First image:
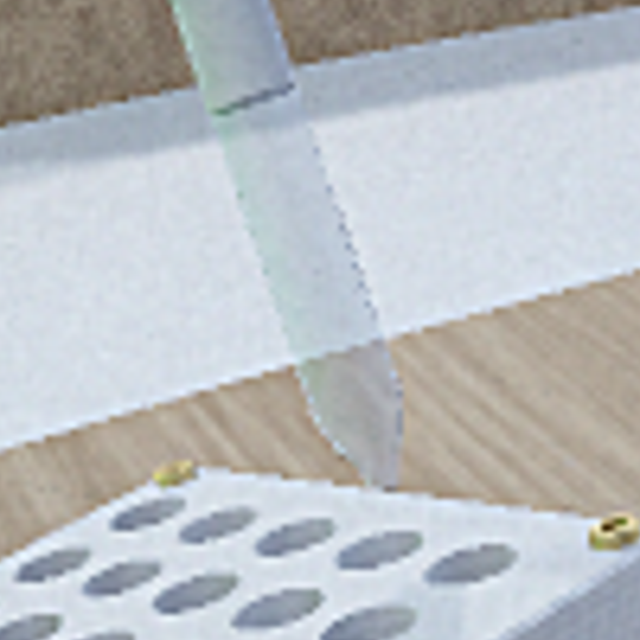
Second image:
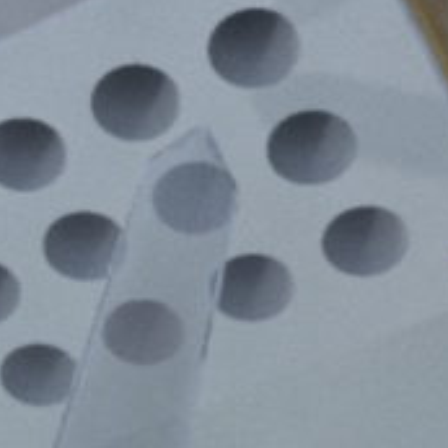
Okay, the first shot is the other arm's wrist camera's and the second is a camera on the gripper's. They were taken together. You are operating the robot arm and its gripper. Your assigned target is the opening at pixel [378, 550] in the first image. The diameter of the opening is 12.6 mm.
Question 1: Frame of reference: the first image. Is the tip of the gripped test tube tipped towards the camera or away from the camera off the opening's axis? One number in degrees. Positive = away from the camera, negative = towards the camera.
-14
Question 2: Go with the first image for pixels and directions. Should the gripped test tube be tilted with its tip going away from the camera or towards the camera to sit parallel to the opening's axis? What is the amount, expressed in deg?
away, 14 deg
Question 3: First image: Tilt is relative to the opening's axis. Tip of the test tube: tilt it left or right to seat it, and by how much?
Left by 4°
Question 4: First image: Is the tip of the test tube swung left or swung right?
It's swung right.
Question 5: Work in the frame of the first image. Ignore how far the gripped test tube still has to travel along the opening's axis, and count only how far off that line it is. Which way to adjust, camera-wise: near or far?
Far.
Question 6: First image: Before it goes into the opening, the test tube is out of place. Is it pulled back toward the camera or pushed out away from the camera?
Pulled back
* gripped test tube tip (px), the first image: (388, 490)
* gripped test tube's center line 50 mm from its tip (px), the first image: (261, 123)
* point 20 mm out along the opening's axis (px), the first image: (340, 411)
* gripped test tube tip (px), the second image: (202, 135)
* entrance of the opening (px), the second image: (135, 103)
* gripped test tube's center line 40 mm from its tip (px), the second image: (136, 387)
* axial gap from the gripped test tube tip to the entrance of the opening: 10.4 mm
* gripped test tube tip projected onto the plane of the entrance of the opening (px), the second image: (194, 90)
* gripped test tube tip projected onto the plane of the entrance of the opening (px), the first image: (408, 563)
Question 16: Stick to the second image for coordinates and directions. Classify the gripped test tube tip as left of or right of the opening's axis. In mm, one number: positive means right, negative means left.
8.2
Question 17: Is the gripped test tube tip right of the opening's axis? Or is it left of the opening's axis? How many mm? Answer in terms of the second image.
right, 8.2 mm
